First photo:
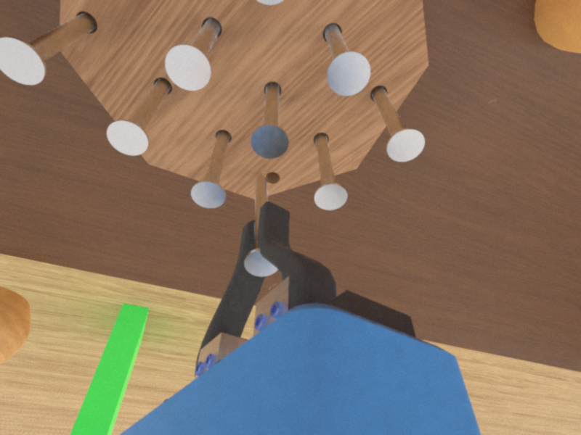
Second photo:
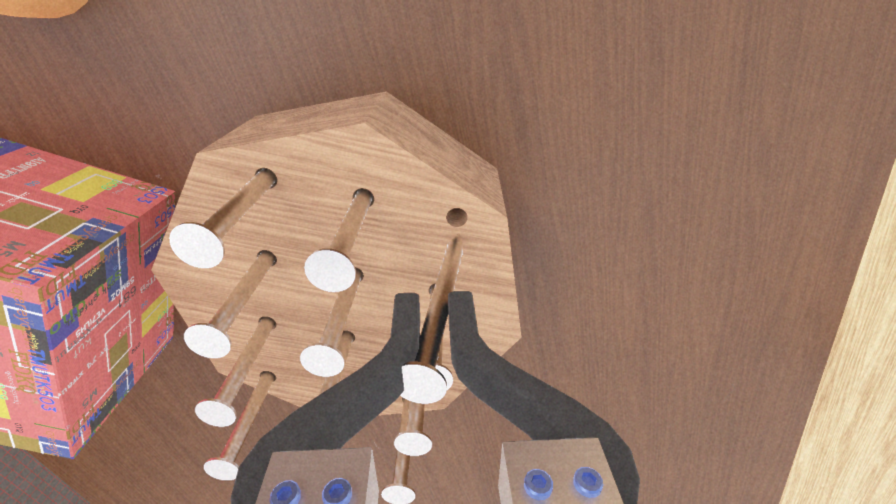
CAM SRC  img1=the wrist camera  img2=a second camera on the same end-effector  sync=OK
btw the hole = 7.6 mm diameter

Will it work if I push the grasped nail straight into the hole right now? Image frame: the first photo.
Not yet. Swing the grasped nail's back end 3° to the left and 7° further from the camera, pivoting on its leading end. Move the grasped nail 6 mm to the right and 3 mm further from the camera. Then guide it straight in.
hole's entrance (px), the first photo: (272, 177)
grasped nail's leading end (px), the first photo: (261, 173)
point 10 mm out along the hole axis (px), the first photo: (272, 189)
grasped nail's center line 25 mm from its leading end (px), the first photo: (261, 199)
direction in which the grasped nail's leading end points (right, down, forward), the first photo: [-0.09, -0.57, 0.81]
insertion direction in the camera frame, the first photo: [-0.03, -0.67, 0.74]
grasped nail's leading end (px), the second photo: (458, 234)
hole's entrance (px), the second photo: (456, 217)
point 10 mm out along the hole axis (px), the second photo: (456, 231)
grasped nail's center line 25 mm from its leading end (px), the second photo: (447, 274)
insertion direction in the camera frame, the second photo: [0.02, -0.53, 0.85]
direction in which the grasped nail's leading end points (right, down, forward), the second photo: [0.15, -0.54, 0.83]
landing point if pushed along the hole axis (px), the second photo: (458, 234)
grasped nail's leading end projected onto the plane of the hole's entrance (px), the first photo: (261, 173)

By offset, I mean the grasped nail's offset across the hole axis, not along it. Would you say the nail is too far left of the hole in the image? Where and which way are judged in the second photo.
No
